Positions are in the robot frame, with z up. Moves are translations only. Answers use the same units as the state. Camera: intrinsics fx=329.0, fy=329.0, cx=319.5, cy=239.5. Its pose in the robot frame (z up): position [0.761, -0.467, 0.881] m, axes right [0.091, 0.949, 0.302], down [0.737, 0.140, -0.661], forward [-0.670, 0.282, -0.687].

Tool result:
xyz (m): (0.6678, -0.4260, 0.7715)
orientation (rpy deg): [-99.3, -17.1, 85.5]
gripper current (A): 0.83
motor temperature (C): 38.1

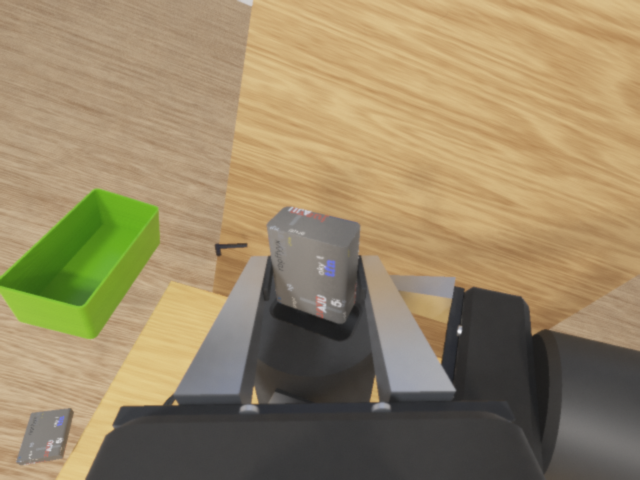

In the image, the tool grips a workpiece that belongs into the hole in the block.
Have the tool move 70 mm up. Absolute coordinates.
(0.6678, -0.4260, 0.8415)
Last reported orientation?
[-99.3, -17.1, 85.5]
